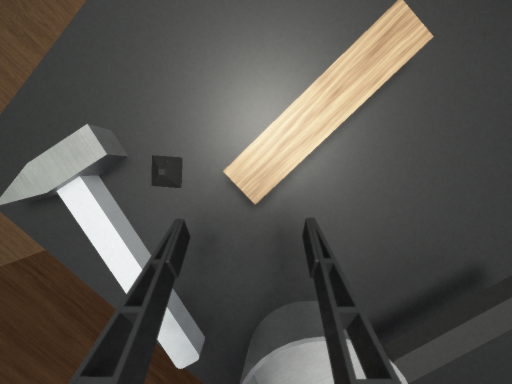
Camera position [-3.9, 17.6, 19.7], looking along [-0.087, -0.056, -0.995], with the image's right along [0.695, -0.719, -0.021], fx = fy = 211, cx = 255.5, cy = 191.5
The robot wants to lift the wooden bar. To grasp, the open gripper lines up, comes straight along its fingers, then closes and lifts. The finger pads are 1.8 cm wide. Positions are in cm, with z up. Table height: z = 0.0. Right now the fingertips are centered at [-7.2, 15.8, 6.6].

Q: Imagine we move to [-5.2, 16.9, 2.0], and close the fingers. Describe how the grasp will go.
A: It slips out as the fingers close.

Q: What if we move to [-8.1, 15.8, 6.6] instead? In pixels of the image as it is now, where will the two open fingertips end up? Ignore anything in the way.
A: [178, 237] and [293, 237]

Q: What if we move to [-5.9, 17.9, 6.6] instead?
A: [176, 190] and [294, 189]
